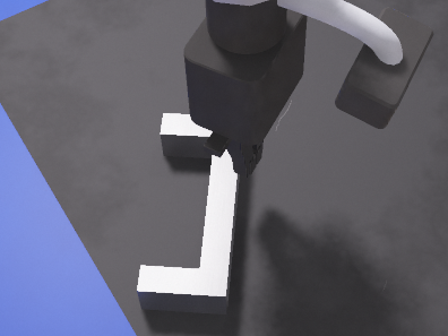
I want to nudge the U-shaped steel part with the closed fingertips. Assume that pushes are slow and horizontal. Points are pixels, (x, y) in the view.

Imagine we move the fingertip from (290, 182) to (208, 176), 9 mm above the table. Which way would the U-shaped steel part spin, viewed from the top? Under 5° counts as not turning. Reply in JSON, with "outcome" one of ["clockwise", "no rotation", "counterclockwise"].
{"outcome": "counterclockwise"}
